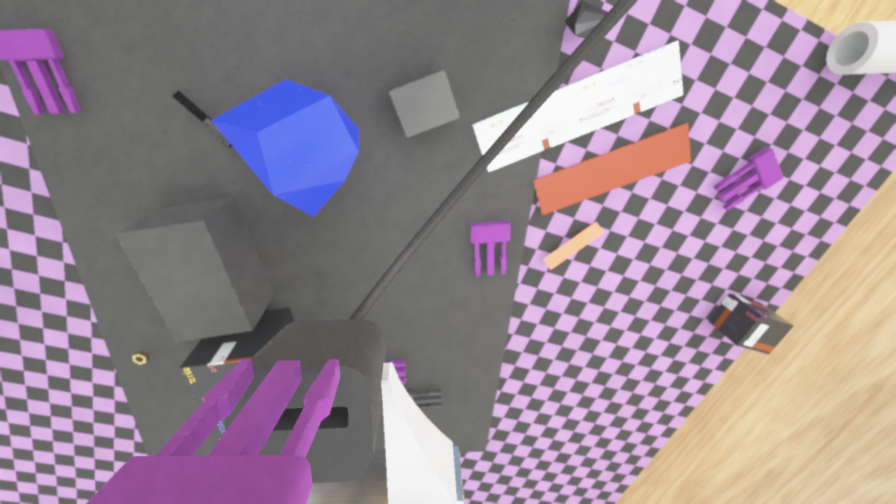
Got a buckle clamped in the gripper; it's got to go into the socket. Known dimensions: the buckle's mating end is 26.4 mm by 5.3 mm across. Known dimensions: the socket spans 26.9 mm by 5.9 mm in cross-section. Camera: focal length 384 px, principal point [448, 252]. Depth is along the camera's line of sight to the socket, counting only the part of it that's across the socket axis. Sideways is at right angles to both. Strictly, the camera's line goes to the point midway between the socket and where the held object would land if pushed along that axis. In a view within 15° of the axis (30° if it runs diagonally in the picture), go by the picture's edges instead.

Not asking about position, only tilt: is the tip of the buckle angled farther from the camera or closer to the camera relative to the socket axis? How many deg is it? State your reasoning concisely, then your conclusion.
Tip at [290, 368]
30 mm back along its center line: [222, 472]
If it were straight, that would be at [230, 447]
The difference has a component of 27.5 px farther from the camera
At about 5.55 px/mm, that's 27.5 / 5.55 = 5.0 mm
Its back end leans asin(5.0 / 30) = 10° that way, so its tip points closer to the camera
Answer: closer, 10°

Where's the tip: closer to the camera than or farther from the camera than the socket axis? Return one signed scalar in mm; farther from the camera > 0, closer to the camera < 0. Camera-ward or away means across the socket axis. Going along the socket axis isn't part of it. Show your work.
Tip at [290, 368], socket at [294, 419]
Gap along the axis ≈ 1.3 mm
Pushed straight in, it lands at [292, 366]
Its miss has a component of 44.9 px closer to the camera
Scale that way ≈ 3.81 px/mm
Offset = 44.9 / 3.81 = 11.8 mm
Answer: -11.8

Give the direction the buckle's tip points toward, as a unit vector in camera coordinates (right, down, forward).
[-0.01, -0.30, 0.96]

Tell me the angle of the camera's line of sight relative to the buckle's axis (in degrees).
39°
